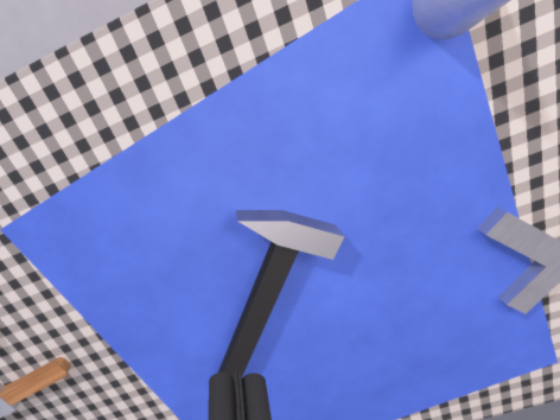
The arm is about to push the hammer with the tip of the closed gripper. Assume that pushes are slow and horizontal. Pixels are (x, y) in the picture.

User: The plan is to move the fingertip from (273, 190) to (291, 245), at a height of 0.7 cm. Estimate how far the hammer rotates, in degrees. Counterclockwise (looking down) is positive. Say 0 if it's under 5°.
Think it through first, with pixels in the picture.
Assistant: In the picture, it goes mostly down.
The center of mass is at (290, 243).
The push's line passes through the center of mass.
Pushing down, through the center of mass, slides it with almost no turn.
Answer: 0
